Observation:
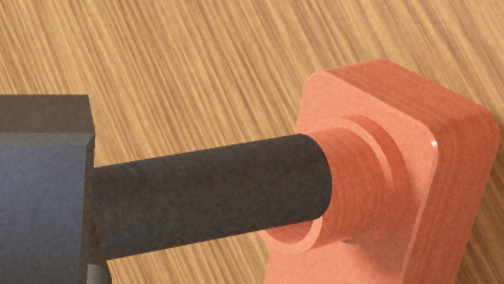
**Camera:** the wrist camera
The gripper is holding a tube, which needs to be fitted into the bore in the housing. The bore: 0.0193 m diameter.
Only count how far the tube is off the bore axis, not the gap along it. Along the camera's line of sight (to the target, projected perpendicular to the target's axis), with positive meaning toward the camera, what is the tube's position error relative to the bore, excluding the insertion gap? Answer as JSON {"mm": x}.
{"mm": 18.6}
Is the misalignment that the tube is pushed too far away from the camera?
No
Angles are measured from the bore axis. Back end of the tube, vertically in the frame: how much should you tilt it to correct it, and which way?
4.4°, down
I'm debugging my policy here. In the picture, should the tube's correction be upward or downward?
Downward
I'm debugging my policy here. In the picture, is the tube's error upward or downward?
Upward
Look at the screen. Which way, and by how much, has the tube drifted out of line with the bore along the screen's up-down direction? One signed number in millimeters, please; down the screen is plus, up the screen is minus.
-2.8 mm
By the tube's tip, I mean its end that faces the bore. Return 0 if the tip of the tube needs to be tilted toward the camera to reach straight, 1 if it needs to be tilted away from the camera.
1
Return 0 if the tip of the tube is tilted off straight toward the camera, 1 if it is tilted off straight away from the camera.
0
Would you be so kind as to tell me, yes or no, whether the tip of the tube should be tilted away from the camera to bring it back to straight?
Yes
